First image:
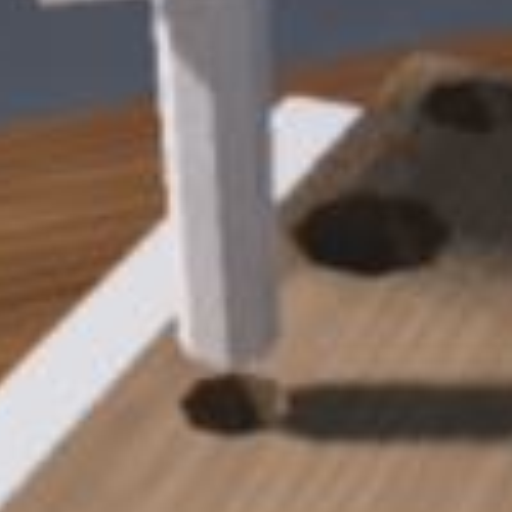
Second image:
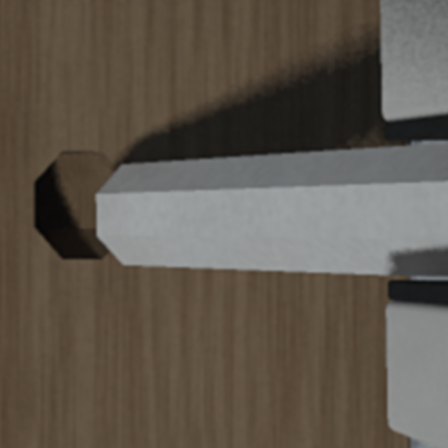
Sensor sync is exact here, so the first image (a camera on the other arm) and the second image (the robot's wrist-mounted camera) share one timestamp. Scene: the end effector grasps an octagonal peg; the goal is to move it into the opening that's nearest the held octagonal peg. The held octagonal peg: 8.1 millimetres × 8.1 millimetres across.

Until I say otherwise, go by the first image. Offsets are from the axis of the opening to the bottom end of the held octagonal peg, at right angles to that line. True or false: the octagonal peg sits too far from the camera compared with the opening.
False
